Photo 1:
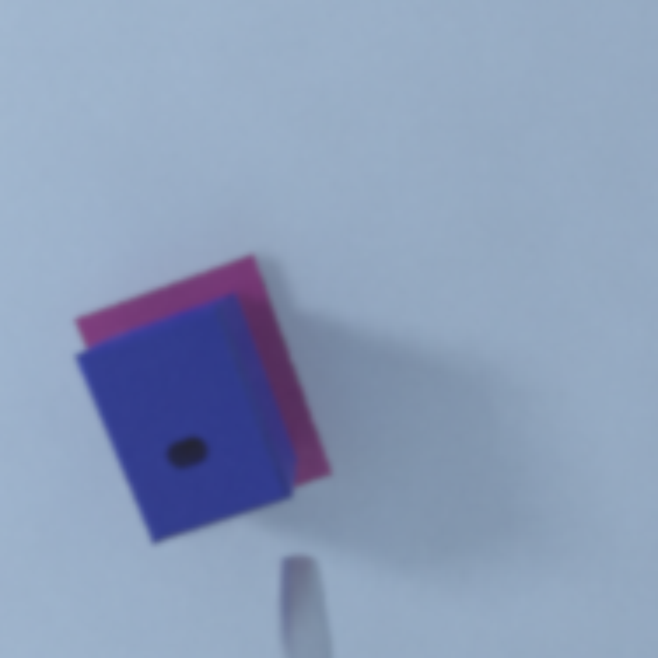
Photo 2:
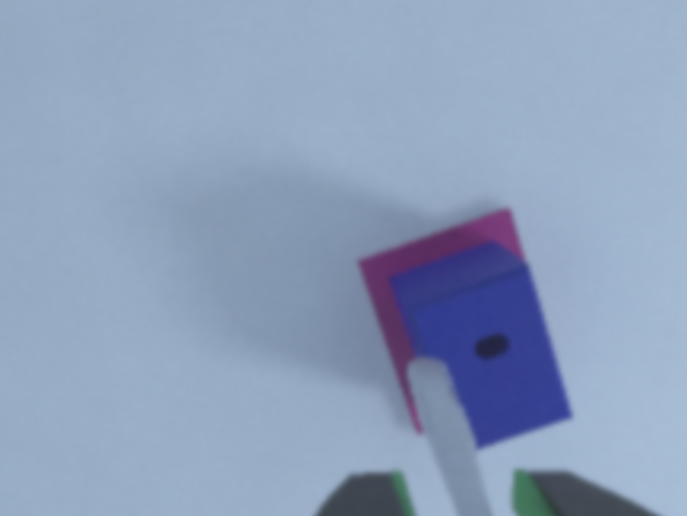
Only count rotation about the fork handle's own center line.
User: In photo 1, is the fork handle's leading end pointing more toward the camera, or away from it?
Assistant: Away
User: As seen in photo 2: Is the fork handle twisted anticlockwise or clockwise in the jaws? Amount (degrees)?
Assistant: 0°
